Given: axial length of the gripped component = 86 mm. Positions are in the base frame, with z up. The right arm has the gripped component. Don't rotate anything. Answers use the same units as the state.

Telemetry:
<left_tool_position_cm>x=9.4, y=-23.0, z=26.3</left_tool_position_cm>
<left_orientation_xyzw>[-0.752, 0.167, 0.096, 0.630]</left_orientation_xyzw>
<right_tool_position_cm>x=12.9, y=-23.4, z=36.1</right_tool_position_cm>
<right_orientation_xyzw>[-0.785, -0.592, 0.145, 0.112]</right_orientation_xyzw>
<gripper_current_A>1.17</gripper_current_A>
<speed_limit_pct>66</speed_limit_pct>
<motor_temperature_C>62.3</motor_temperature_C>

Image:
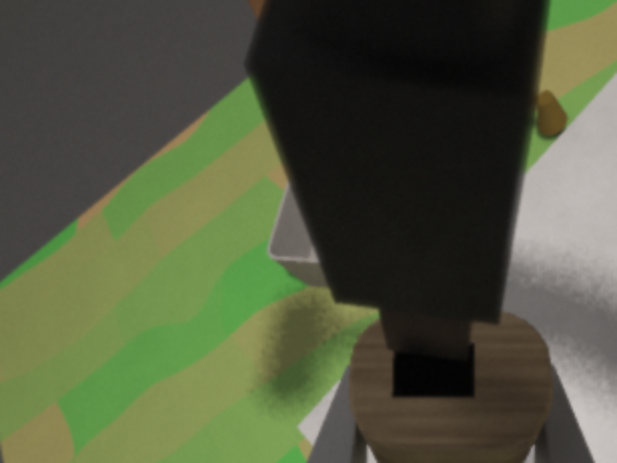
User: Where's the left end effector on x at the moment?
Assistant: 9.4 cm
